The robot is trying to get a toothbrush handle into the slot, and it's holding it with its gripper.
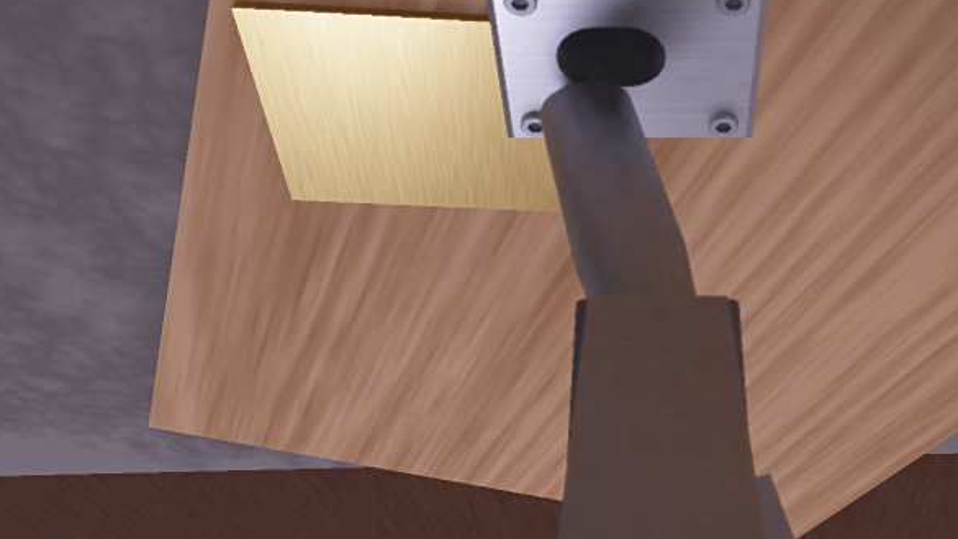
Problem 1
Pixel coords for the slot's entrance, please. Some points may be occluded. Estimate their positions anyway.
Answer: [611, 58]

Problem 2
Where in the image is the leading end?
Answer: [582, 98]

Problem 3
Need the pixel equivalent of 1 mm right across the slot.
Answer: 6.3

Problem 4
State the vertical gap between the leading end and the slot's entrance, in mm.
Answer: 1.8 mm

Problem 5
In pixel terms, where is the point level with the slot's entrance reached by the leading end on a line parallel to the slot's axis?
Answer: [582, 90]

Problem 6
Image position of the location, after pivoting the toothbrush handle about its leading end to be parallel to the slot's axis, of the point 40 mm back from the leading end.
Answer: [569, 304]

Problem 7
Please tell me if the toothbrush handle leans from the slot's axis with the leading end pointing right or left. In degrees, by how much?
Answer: left, 12°

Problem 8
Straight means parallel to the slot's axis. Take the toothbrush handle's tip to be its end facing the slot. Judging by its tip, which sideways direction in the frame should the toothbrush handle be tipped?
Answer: Right

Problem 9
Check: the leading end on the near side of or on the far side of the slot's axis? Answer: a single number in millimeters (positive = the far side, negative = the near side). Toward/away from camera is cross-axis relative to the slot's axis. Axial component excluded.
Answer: 7.4

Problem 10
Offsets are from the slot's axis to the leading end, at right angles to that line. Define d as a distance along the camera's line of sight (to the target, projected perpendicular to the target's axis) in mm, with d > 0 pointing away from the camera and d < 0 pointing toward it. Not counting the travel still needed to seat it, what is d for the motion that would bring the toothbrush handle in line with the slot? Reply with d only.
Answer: -7.4

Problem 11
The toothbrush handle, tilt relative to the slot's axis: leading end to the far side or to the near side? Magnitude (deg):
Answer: far side, 12°

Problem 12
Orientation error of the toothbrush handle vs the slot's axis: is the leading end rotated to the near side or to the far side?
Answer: far side

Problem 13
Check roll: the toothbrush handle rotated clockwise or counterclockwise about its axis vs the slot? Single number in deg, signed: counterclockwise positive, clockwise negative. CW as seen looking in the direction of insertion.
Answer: 0

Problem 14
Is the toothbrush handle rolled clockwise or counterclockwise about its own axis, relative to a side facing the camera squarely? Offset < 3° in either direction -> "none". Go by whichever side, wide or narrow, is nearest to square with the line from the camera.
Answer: clockwise
